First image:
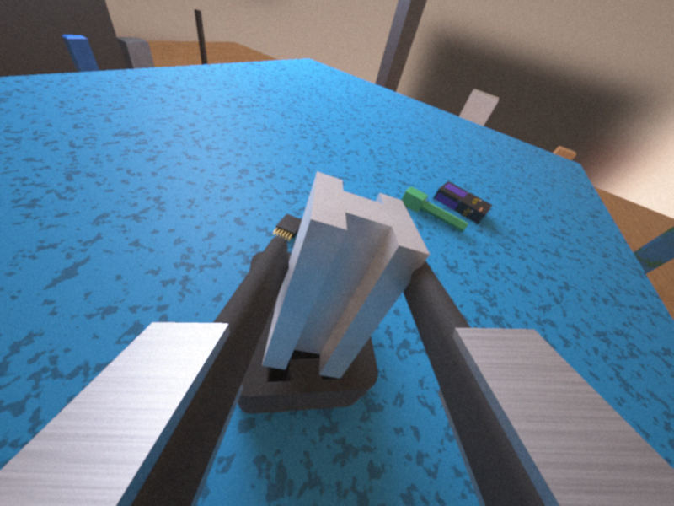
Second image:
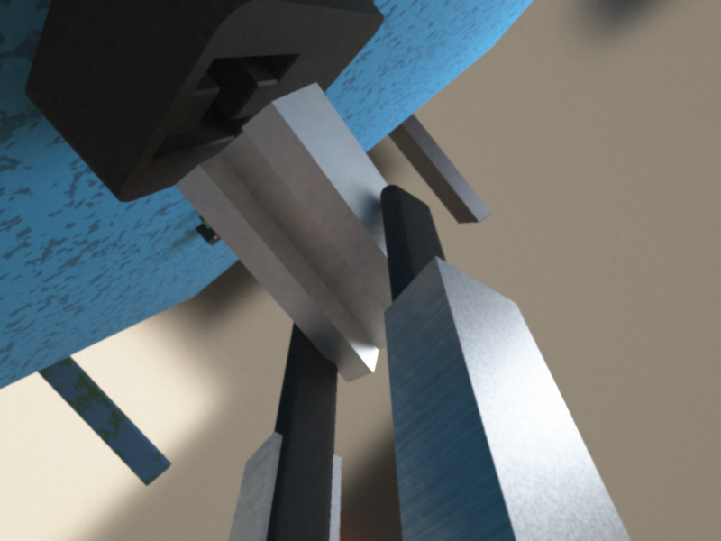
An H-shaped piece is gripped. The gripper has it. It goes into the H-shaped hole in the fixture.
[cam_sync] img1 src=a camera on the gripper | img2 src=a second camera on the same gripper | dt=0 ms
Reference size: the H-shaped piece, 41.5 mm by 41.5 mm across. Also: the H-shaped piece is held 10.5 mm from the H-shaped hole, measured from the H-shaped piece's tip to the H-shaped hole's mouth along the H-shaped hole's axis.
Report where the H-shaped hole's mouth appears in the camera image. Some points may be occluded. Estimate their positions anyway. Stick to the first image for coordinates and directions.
(306, 343)
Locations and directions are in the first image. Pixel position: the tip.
(305, 337)
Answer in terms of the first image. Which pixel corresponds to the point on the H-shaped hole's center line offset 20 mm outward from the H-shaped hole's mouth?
(310, 328)
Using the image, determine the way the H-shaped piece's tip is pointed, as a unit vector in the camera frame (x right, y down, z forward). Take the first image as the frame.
[-0.34, 0.76, 0.56]
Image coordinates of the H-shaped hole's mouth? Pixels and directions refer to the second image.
(227, 107)
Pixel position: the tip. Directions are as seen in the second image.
(250, 130)
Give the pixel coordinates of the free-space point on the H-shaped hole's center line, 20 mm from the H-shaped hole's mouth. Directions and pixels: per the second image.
(268, 156)
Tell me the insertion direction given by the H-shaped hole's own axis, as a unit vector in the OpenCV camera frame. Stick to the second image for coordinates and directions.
[-0.64, -0.76, -0.09]
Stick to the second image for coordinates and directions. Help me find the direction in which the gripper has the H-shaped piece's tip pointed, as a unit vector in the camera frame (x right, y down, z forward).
[-0.58, -0.76, -0.29]
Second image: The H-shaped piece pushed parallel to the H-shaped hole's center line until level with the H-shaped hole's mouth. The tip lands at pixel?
(228, 104)
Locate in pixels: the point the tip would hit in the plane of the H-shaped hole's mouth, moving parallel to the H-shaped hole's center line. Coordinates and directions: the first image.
(303, 344)
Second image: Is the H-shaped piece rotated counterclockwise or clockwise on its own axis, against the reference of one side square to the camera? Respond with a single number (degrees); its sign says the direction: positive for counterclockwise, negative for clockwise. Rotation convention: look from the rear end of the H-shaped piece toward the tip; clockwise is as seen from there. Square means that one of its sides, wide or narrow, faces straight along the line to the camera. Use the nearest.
27
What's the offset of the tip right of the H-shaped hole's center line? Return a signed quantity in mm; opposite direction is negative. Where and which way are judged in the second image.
0.9
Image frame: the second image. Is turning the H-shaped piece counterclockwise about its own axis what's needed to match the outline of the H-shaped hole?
Yes
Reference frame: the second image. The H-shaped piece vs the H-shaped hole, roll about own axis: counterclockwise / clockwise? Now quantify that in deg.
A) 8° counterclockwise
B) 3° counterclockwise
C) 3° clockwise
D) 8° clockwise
D
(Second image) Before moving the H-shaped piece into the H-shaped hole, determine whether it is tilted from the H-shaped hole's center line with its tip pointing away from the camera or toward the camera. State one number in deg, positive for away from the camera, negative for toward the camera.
-12
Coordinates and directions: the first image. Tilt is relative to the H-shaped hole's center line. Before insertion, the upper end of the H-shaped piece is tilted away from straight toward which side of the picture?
Right
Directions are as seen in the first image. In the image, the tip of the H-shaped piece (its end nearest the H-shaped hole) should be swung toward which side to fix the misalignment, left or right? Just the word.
right
